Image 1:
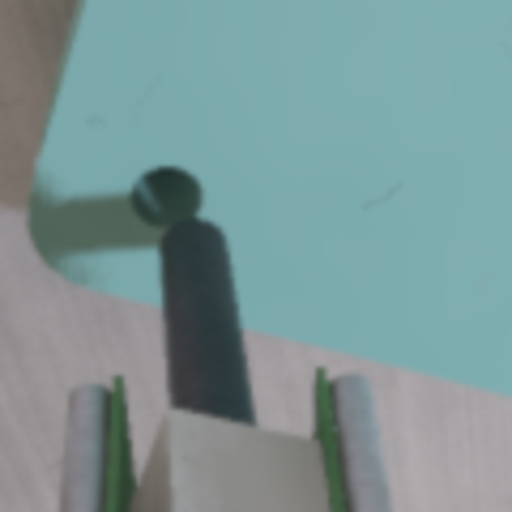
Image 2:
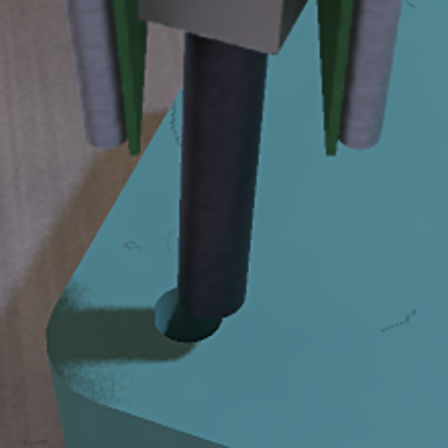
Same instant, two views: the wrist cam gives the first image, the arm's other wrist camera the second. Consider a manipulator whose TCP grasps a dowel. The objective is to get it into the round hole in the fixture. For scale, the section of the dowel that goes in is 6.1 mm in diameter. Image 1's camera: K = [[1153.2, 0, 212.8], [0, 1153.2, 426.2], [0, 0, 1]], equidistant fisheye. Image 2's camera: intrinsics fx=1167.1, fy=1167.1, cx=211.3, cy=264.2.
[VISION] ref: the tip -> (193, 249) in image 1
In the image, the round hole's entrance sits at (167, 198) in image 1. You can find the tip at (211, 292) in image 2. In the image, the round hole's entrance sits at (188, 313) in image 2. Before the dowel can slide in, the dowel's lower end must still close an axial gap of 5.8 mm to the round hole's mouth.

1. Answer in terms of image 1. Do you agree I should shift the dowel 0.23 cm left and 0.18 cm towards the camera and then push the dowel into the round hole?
Not yet. Tilt the dowel's back end 2.3° left and 3.9° away from the camera, pivoting on its tip. Then make that move, and push it straight in.

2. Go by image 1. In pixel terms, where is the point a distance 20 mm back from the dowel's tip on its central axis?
(208, 383)

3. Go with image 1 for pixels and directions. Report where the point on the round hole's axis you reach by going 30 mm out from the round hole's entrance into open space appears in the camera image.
(166, 417)

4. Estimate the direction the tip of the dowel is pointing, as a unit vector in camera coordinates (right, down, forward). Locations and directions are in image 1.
[-0.07, -0.61, 0.79]

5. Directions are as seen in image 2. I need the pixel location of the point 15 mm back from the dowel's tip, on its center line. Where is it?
(219, 168)

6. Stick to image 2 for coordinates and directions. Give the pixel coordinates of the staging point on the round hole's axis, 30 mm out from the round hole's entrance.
(180, 72)

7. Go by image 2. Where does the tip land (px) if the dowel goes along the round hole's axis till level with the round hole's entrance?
(211, 330)

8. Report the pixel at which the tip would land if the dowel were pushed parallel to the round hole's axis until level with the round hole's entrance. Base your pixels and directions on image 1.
(192, 214)

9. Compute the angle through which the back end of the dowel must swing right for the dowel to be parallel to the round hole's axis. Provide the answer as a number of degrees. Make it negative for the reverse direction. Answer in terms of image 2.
-2.5

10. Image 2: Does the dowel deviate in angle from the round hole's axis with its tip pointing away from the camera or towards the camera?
towards

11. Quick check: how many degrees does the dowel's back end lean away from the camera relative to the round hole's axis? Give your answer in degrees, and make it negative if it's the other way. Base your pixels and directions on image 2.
3.7
